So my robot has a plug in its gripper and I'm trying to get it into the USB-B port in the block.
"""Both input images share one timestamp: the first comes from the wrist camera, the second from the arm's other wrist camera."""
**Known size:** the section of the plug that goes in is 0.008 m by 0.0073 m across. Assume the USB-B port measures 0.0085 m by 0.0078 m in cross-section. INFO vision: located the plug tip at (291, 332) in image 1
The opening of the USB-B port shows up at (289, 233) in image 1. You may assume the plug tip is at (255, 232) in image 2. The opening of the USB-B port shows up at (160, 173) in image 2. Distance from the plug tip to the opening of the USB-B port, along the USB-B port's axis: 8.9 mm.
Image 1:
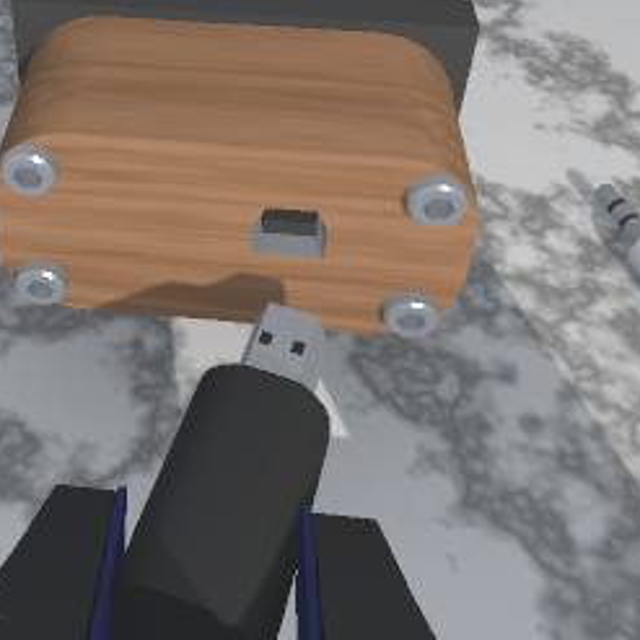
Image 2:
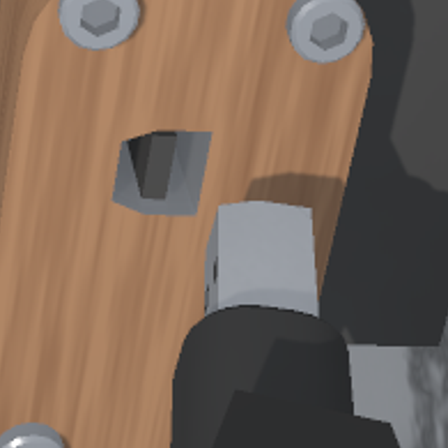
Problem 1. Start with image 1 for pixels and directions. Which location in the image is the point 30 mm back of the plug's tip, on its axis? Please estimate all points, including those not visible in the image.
(208, 569)
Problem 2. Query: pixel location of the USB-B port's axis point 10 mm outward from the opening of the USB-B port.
(290, 303)
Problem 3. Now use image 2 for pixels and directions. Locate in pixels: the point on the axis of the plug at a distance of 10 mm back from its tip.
(258, 339)
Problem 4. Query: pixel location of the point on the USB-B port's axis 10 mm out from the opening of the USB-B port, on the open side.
(181, 245)
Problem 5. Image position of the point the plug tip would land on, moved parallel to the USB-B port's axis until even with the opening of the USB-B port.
(232, 169)
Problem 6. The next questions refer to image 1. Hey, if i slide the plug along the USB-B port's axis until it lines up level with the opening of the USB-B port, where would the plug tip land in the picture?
(290, 269)
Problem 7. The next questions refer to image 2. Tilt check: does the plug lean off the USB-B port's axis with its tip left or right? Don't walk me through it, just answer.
right
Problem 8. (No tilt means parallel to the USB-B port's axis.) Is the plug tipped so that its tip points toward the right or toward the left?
Its tip points toward the right.
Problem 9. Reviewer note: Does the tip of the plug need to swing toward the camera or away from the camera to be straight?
The tip needs to swing 10° away from the camera.
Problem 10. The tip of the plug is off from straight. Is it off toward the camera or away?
toward
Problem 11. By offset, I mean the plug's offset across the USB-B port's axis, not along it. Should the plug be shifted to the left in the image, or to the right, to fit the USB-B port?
It should be shifted to the left.
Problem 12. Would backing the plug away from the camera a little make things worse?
Yes
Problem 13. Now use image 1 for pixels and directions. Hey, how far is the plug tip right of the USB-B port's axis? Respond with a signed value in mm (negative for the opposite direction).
0
